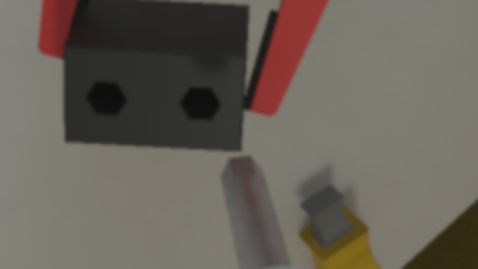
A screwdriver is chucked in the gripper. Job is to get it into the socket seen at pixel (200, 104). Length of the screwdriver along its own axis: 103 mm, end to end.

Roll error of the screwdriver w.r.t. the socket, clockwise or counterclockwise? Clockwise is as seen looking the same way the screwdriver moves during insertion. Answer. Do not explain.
counterclockwise

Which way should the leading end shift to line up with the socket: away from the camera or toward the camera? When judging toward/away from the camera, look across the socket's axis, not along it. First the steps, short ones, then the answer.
Leading end at (241, 172), socket at (200, 104)
Gap along the axis ≈ 28.2 mm
Pushed straight in, it lands at (244, 115)
Its miss has a component of 6.3 px away from the camera
Scale that way ≈ 3.69 px/mm
Offset = 6.3 / 3.69 = 1.7 mm
Final answer: toward

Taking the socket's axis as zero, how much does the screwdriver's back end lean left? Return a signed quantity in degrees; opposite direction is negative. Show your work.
Leading end at (241, 172)
30 mm back along its center line: (259, 245)
If it were straight, that would be at (237, 252)
The difference has a component of 21.5 px right
At about 5.38 px/mm, that's 21.5 / 5.38 = 4.0 mm
Its back end leans asin(4.0 / 30) = 8° that way, so its leading end points left
Final answer: -8

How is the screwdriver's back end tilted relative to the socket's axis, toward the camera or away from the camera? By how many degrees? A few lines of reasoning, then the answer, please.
Leading end at (241, 172)
30 mm back along its center line: (259, 245)
If it were straight, that would be at (237, 252)
The difference has a component of 8.6 px toward the camera
At about 4.64 px/mm, that's 8.6 / 4.64 = 1.9 mm
Its back end leans asin(1.9 / 30) = 4° that way, so its leading end points away from the camera
Final answer: 4° toward

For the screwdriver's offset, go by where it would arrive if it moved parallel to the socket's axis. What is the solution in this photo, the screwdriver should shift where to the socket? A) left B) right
A

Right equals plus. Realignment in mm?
-11.0 mm

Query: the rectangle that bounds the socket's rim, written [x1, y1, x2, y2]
[181, 88, 219, 120]

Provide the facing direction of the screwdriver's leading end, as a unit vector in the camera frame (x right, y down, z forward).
[-0.15, -0.27, 0.95]

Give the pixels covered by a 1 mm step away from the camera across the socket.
3.7

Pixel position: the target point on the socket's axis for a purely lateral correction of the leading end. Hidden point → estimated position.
(191, 160)
